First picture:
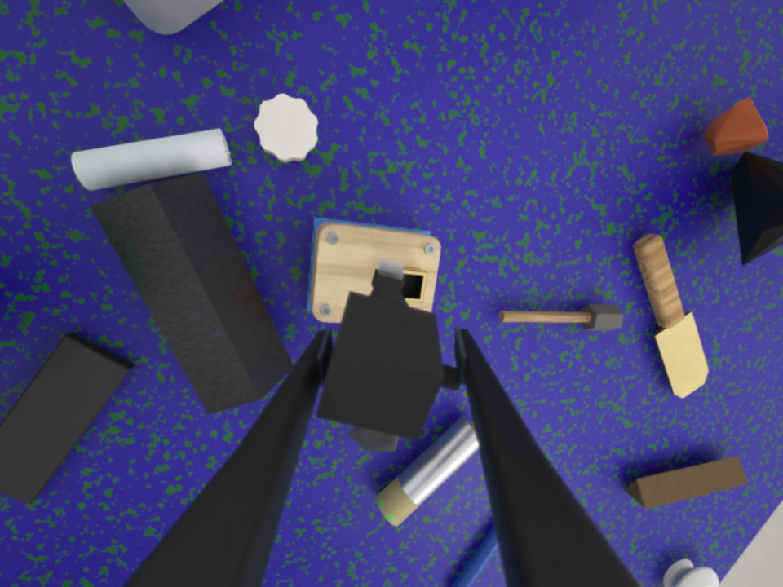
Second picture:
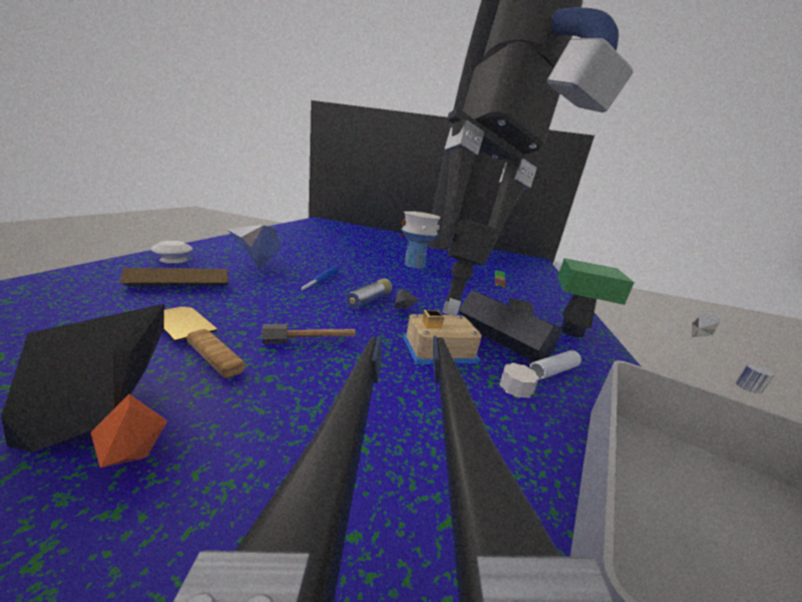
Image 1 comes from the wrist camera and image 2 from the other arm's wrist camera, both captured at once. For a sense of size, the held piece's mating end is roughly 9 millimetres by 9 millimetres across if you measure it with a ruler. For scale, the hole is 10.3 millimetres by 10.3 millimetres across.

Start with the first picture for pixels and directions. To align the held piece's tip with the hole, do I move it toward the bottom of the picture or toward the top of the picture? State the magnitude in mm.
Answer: down, 7.6 mm

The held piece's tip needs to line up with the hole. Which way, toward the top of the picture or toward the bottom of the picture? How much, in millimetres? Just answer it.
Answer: down, 7.6 mm

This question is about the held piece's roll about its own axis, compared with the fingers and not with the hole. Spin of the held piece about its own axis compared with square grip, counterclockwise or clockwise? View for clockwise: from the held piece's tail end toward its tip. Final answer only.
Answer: clockwise

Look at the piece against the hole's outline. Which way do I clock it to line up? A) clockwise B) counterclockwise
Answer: B

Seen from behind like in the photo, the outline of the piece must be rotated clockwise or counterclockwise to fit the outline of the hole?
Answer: counterclockwise

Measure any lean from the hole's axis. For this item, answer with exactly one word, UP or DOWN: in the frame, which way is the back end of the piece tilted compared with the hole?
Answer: DOWN

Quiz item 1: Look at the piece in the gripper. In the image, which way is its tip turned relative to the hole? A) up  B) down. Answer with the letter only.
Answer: A

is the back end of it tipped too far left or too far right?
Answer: left

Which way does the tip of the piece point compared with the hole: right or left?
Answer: Right

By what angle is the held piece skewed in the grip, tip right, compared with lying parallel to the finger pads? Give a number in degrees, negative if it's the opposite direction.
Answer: 0
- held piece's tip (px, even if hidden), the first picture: (389, 270)
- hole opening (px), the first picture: (410, 286)
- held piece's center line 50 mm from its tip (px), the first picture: (382, 340)
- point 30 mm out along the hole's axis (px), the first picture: (435, 305)
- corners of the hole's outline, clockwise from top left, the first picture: (399, 273), (424, 275), (420, 299), (396, 297)
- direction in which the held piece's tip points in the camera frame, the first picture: [0.03, -0.45, 0.89]
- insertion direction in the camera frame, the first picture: [-0.24, -0.23, 0.94]
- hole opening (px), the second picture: (434, 313)
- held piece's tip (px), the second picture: (449, 314)
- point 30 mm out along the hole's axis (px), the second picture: (440, 278)
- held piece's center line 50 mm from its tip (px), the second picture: (467, 254)
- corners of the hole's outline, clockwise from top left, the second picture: (426, 310), (437, 310), (442, 316), (430, 315)
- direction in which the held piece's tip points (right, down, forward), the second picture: [-0.29, 0.96, 0.06]
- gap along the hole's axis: 2.2 mm
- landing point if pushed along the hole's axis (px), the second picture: (448, 316)
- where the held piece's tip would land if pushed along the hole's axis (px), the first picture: (387, 269)

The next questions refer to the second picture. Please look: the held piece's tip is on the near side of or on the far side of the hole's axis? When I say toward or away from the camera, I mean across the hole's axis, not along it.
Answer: near side

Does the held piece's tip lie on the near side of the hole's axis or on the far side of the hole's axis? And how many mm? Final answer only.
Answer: near side, 1.4 mm

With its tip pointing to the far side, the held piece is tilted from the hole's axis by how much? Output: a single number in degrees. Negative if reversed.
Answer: -20
